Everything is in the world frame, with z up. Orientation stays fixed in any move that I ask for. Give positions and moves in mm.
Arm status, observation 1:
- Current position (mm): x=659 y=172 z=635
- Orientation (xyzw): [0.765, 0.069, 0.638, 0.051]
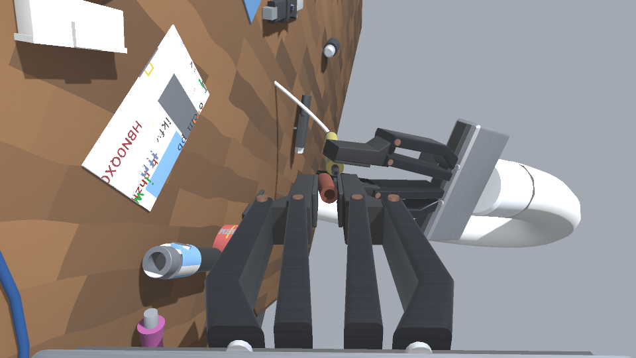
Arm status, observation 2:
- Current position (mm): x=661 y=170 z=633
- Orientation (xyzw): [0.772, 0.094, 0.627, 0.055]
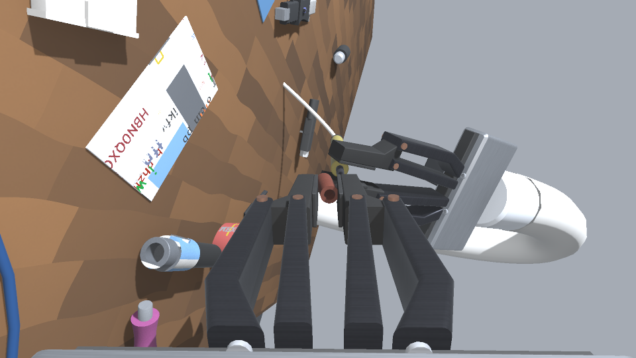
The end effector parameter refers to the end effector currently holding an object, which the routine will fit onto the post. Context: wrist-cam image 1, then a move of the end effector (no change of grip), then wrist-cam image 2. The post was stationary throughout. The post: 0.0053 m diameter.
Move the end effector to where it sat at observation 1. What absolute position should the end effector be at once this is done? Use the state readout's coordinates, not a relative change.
x=659 y=172 z=635

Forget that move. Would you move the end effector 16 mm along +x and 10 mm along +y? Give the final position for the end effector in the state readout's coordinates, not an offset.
x=677 y=180 z=633
